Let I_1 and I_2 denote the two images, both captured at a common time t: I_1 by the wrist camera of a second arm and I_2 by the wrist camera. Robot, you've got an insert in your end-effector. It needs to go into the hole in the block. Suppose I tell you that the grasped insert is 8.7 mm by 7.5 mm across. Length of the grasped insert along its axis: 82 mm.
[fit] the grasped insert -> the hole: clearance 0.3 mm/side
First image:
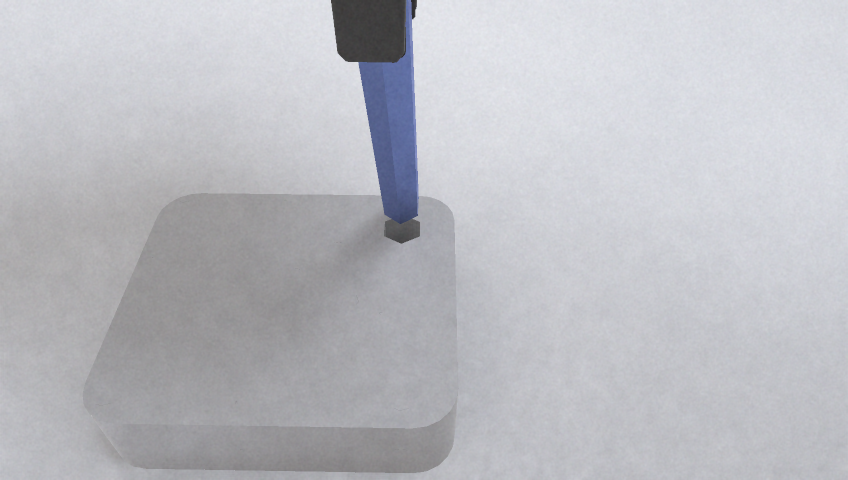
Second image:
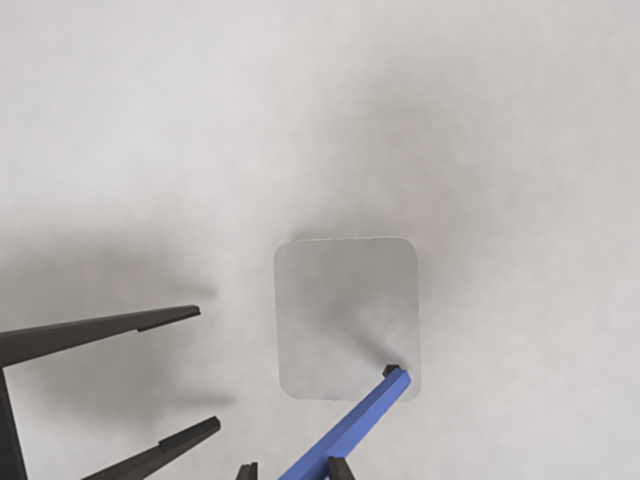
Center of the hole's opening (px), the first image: (402,228)
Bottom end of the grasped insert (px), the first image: (401,206)
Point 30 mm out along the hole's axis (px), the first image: (398,119)
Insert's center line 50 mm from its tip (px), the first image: (388,79)
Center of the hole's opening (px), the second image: (393,374)
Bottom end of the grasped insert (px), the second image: (401,378)
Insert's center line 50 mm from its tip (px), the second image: (338,443)
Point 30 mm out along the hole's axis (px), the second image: (396,411)
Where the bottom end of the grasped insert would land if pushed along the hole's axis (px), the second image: (400,374)
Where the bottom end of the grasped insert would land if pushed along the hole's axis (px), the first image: (402,219)

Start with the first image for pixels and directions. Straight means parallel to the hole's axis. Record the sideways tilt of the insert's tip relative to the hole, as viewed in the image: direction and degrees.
Right, 1.6°

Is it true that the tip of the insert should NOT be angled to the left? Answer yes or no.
no

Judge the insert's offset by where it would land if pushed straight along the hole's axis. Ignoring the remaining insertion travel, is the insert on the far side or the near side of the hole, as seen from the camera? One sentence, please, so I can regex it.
It is on the far side.

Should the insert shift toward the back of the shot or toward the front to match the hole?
Toward the front

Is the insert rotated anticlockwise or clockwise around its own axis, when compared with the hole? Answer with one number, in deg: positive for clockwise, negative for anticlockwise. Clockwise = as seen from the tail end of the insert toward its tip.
1.8

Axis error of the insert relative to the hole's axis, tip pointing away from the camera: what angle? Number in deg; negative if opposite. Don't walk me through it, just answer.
24.0
